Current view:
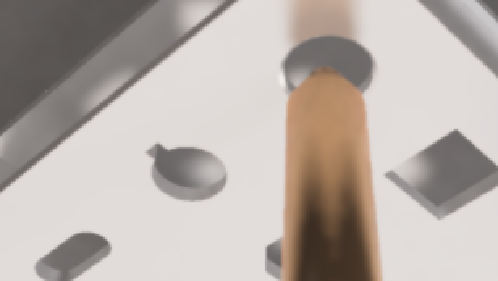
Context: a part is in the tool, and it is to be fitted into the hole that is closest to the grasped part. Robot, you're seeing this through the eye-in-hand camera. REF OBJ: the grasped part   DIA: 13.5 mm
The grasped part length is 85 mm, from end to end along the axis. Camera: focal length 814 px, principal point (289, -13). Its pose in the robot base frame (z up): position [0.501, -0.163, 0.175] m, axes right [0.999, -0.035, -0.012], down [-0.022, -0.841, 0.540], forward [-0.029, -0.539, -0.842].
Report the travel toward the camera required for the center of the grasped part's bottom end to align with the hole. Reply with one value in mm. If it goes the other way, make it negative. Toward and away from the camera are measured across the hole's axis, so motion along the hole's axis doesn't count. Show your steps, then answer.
Tip at (324, 78), hole at (328, 74)
Gap along the axis ≈ 2.4 mm
Pushed straight in, it lands at (324, 70)
Its miss has a component of 4.9 px toward the camera
Scale that way ≈ 4.37 px/mm
Offset = 4.9 / 4.37 = 1.1 mm
So: -1.1
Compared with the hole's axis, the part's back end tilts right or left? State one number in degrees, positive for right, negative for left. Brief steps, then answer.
Tip at (324, 78)
30 mm back along its center line: (329, 208)
If it were straight, that would be at (329, 209)
The difference has a component of 0.3 px left
At about 6.87 px/mm, that's 0.3 / 6.87 = 0.0 mm
Its back end leans asin(0.0 / 30) = 0° that way
So: 0
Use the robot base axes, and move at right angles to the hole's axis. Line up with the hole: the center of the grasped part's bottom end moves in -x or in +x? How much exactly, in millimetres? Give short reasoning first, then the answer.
Move right ≈ 0.7 mm, along [1.00, 0.02, 0.00]
Move away from the camera ≈ 1.1 mm, along [0.02, -1.00, 0.00]
x: 0.7 × 1.0 + 1.1 × 0.02 = 0.7 mm
So: +x, 0.7 mm
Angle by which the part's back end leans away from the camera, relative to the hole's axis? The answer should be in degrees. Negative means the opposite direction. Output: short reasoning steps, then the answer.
Tip at (324, 78)
30 mm back along its center line: (329, 208)
If it were straight, that would be at (329, 209)
The difference has a component of 0.3 px toward the camera
At about 4.76 px/mm, that's 0.3 / 4.76 = 0.1 mm
Its back end leans asin(0.1 / 30) = 0° that way
So: 0
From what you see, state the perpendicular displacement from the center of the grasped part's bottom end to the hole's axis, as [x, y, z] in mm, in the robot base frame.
[0.7, -1.1, 0.0]
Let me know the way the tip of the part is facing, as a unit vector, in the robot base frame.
[0.00, 0.00, -1.00]
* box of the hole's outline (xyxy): [283, 38, 374, 109]
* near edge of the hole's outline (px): (327, 38)
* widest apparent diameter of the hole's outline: 91 px
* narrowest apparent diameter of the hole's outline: 71 px
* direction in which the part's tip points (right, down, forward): [0.01, -0.54, 0.84]
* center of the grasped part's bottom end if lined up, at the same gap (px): (328, 83)
